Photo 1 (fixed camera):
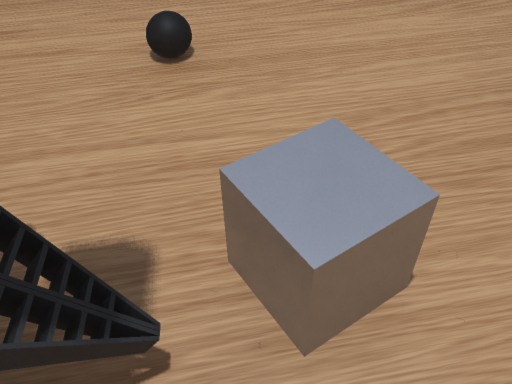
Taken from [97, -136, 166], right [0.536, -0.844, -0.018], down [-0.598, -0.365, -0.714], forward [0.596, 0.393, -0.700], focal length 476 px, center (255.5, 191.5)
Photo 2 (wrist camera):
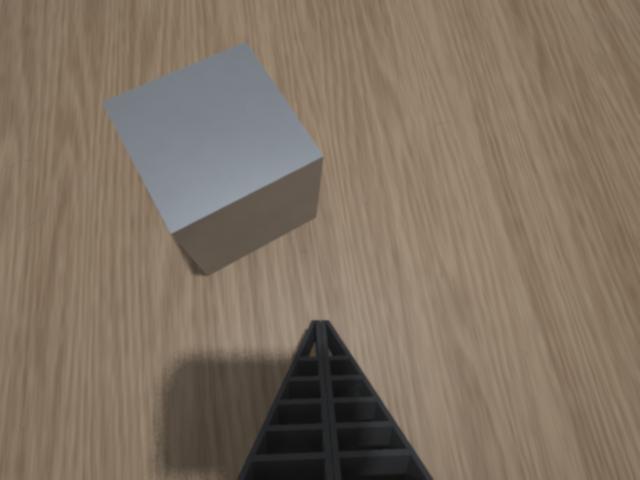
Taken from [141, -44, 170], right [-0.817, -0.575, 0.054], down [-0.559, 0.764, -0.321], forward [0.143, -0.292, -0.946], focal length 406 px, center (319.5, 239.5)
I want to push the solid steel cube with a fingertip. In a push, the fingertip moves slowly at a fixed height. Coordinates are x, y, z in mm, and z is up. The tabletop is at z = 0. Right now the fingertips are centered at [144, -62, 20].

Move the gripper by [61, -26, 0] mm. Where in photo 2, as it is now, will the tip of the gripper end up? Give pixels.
[233, 186]

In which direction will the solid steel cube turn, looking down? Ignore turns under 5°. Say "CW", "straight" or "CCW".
straight
